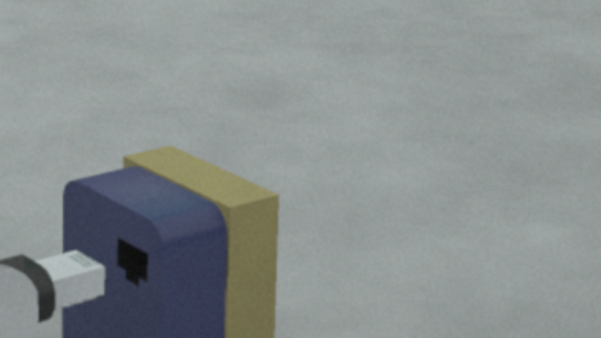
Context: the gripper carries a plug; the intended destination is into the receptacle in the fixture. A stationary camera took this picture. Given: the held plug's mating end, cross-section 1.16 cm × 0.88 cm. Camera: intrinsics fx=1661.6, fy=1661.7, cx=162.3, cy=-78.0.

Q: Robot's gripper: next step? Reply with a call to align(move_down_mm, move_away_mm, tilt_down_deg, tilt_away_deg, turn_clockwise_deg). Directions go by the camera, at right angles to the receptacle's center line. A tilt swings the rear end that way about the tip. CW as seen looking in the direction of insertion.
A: align(-0.1, -0.3, 0, 0, 0)
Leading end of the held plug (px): [90, 271]
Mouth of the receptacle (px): [132, 259]
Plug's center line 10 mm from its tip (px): [54, 281]
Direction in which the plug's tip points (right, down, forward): [0.80, -0.11, 0.59]
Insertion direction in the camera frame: [0.80, -0.10, 0.59]
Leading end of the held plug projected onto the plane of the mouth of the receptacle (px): [131, 260]
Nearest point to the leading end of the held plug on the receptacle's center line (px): [91, 271]
